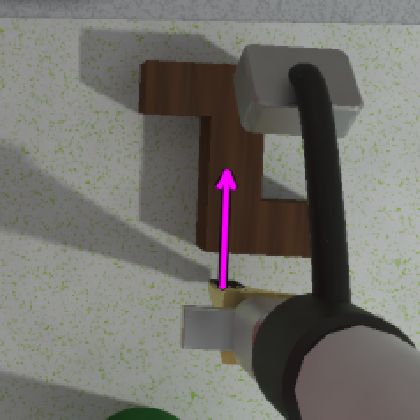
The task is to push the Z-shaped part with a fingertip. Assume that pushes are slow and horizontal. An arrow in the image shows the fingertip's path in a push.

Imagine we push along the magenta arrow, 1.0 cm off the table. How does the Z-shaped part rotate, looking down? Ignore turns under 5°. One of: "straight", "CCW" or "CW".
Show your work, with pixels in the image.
The push goes from (222, 286) to (227, 172).
In the image, it goes mostly up.
The center of mass is at (230, 157).
The push's line passes through the center of mass.
Pushing up, through the center of mass, slides it with almost no turn.
Answer: straight
